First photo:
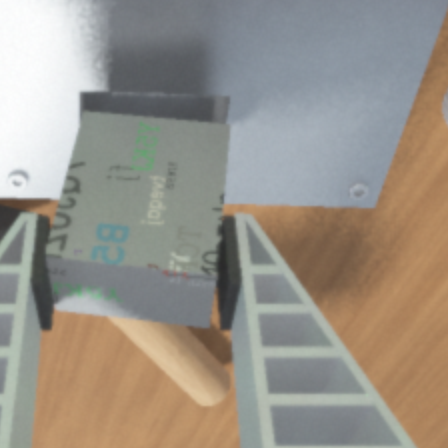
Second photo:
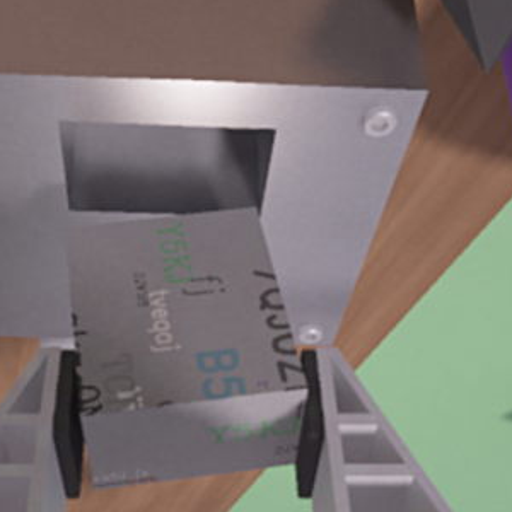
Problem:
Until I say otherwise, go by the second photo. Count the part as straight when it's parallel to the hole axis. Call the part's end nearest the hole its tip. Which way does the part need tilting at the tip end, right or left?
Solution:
Right

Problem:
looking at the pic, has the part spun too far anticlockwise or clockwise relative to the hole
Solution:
anticlockwise

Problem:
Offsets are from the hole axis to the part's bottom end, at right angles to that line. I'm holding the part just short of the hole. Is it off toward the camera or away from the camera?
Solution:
It's off away from the camera.

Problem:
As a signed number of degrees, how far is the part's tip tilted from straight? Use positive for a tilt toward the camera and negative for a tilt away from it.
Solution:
-11°

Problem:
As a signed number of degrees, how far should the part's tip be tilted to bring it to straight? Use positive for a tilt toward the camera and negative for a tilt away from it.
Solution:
+11°
